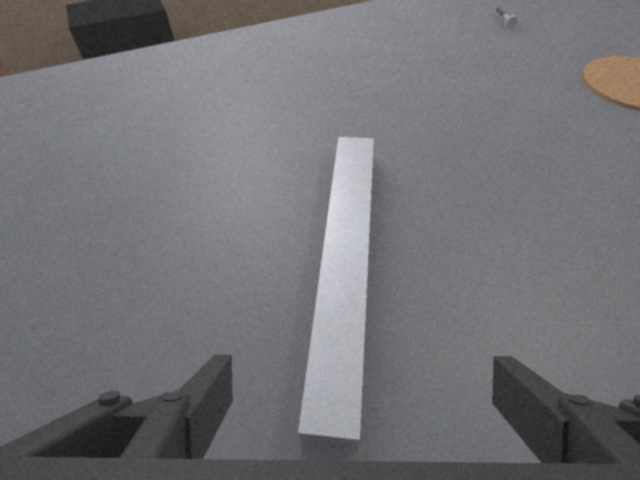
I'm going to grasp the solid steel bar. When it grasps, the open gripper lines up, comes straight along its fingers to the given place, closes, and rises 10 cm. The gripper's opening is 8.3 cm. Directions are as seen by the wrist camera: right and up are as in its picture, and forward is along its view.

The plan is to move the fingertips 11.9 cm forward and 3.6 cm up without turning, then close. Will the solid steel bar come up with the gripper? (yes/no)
no

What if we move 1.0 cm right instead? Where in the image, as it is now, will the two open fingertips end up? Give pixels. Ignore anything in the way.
(262, 378) and (523, 380)

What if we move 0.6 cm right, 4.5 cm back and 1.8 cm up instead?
(213, 364) and (610, 366)

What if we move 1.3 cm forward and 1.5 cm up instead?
(240, 322) and (477, 323)

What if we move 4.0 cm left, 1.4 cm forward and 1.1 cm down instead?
(127, 395) and (361, 397)

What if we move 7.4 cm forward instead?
(263, 329) and (430, 329)

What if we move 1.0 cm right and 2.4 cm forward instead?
(271, 357) and (492, 358)

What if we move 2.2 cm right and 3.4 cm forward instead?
(303, 350) and (511, 351)

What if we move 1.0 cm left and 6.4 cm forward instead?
(240, 332) and (415, 333)
